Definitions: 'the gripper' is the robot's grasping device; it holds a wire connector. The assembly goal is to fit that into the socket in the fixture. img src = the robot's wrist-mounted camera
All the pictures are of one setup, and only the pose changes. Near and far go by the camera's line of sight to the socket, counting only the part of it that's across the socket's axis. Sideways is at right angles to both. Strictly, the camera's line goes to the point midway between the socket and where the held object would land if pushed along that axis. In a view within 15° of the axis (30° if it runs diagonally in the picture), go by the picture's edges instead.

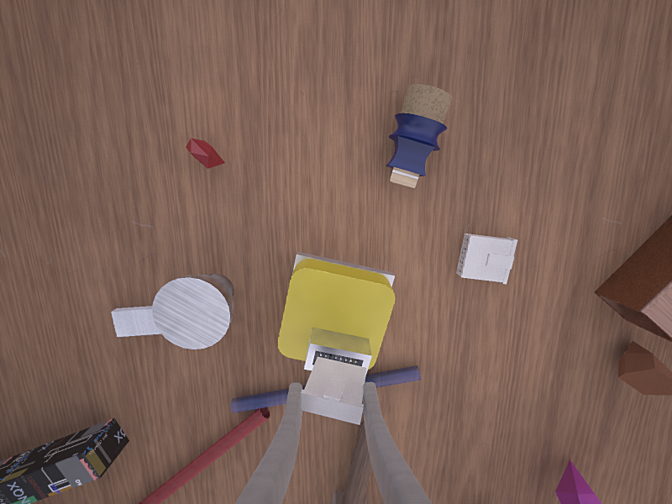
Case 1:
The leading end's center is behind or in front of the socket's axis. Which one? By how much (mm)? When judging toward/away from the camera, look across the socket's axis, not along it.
In front, 2 mm

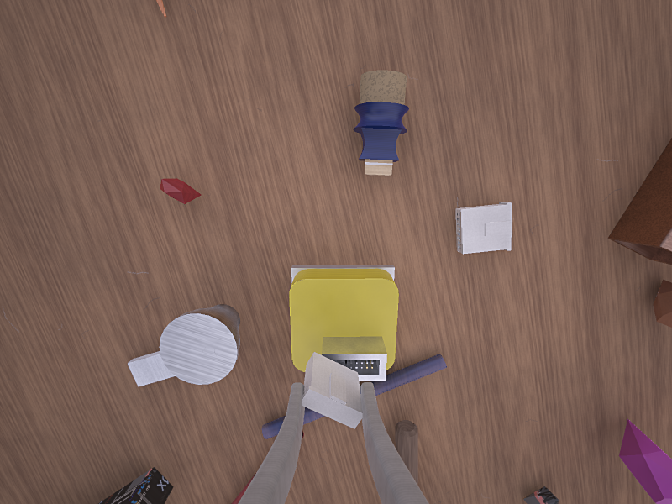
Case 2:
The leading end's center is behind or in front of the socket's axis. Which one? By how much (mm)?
In front, 2 mm

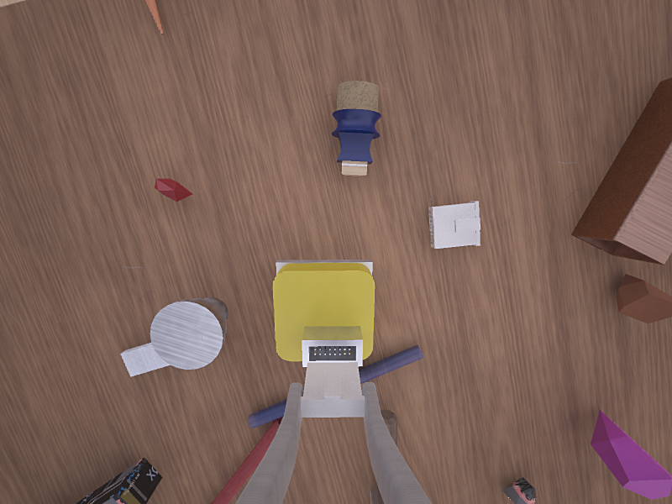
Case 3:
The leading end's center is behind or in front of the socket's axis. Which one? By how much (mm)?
0 mm

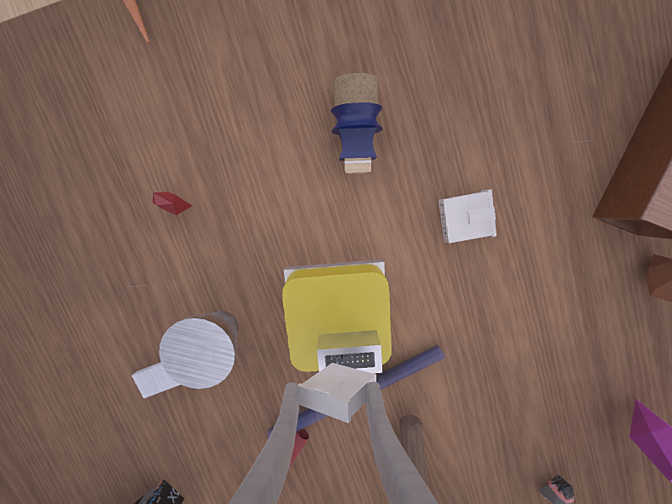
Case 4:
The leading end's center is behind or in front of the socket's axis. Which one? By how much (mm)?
Behind, 2 mm

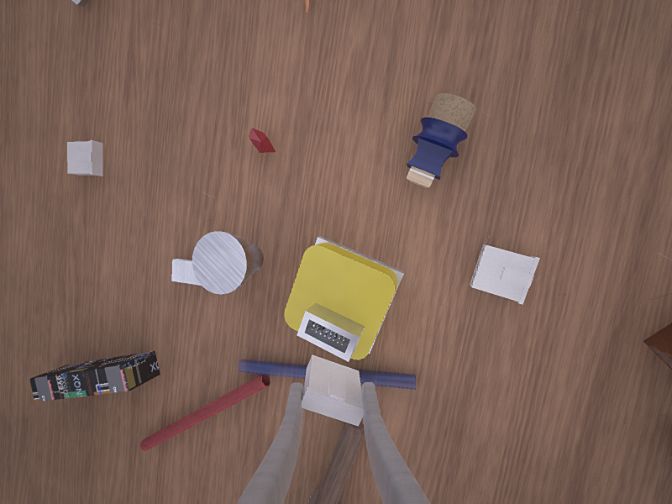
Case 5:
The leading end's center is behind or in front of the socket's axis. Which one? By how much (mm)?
Behind, 2 mm

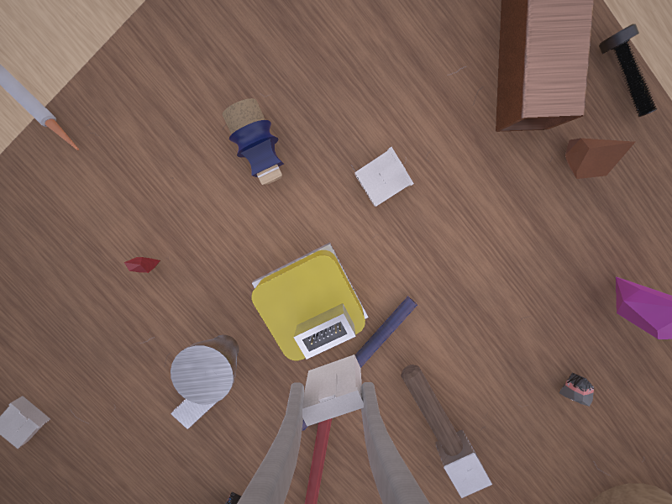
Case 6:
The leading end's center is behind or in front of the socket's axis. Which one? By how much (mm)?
Behind, 2 mm

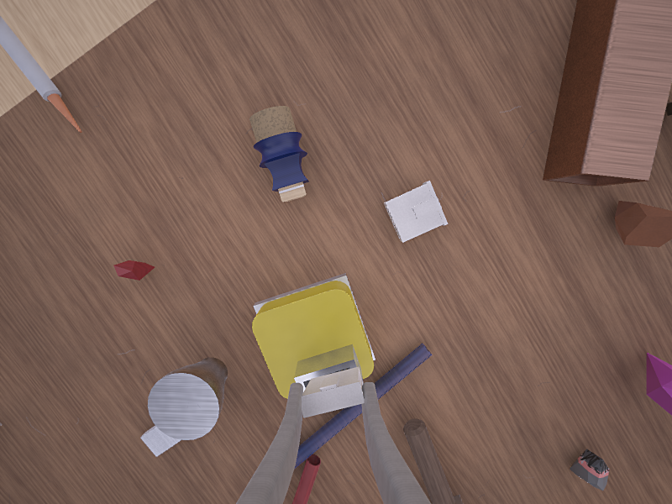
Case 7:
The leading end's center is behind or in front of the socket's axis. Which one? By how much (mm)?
In front, 4 mm

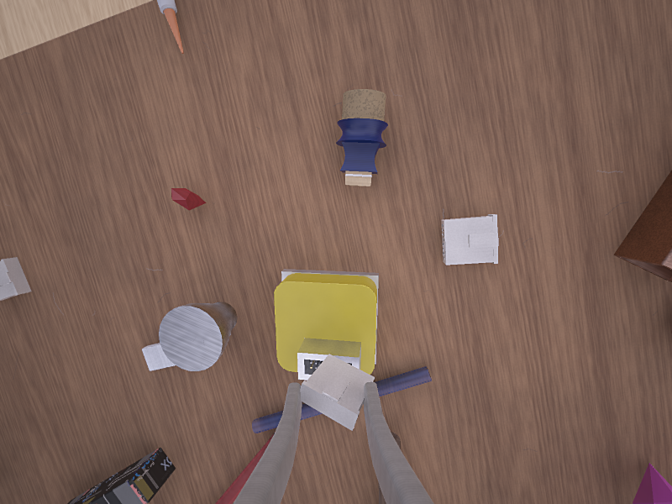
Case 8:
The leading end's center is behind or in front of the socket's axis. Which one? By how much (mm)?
In front, 7 mm
